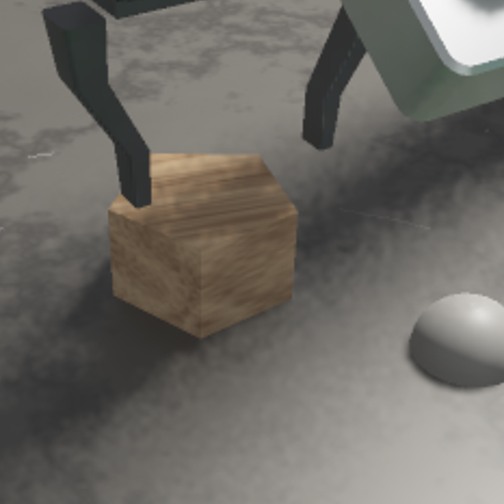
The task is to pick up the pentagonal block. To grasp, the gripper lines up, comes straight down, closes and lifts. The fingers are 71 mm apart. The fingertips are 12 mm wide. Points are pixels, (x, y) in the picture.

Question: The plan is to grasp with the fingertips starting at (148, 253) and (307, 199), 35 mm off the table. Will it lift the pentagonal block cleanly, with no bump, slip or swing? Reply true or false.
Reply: true
